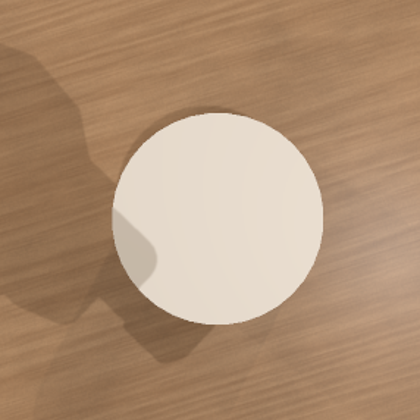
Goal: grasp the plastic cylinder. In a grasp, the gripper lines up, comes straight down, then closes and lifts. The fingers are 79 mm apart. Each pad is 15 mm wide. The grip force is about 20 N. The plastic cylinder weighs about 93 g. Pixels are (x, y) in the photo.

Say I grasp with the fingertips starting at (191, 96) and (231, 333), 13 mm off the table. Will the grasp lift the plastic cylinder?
Yes
